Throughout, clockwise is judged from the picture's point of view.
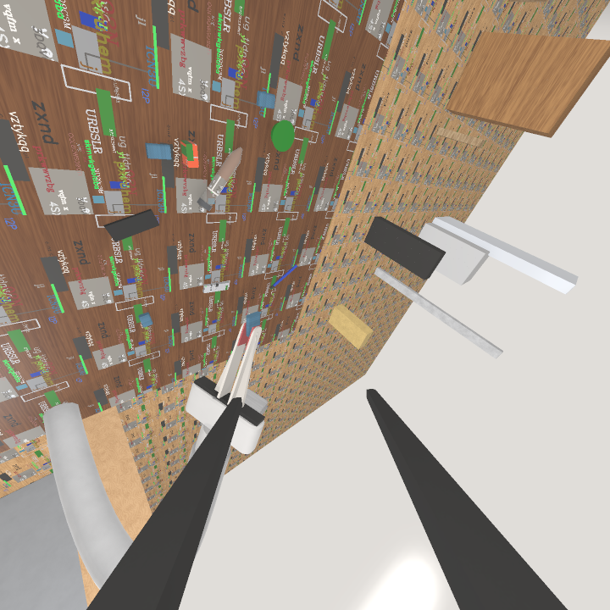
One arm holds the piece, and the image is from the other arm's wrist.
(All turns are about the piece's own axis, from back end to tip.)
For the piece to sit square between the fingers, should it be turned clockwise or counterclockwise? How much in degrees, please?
19.0 degrees counterclockwise
